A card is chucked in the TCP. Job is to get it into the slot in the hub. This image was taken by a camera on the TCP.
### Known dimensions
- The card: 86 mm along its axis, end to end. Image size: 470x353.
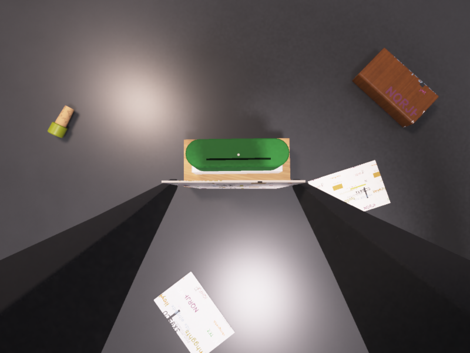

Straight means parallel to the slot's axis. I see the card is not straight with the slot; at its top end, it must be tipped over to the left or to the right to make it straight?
It must be tipped to the right.
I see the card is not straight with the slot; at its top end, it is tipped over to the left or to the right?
It is tipped to the left.
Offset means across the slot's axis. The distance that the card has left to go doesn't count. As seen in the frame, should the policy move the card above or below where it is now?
Above
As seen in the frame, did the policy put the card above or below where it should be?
Below
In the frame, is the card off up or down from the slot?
down
